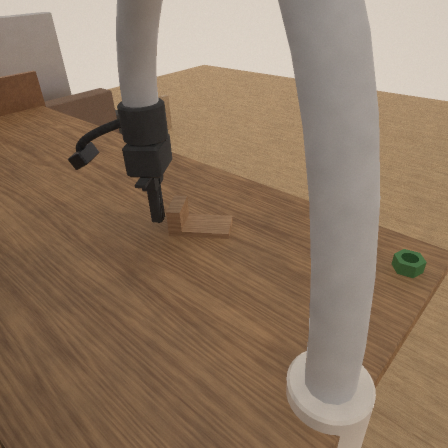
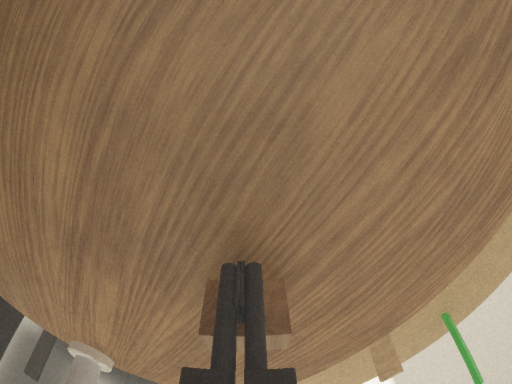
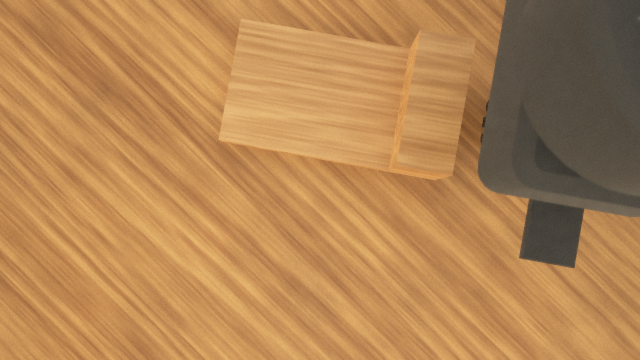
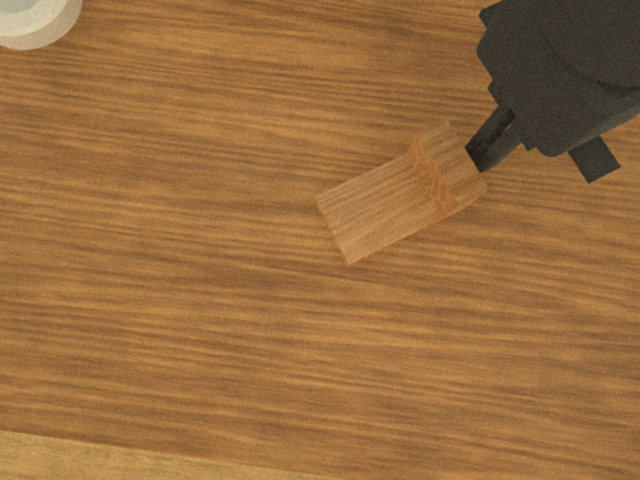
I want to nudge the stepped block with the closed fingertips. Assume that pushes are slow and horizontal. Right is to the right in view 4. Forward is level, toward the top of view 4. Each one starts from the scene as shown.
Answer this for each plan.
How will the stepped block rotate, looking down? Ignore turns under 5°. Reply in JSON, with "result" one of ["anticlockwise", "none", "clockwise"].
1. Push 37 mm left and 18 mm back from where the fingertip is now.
{"result": "none"}
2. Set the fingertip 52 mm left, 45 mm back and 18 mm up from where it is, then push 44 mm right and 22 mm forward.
{"result": "anticlockwise"}
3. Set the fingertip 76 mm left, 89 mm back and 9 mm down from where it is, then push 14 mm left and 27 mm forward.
{"result": "clockwise"}
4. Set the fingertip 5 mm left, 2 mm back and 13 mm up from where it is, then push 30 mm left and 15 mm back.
{"result": "none"}
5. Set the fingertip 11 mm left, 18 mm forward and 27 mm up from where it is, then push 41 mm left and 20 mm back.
{"result": "anticlockwise"}
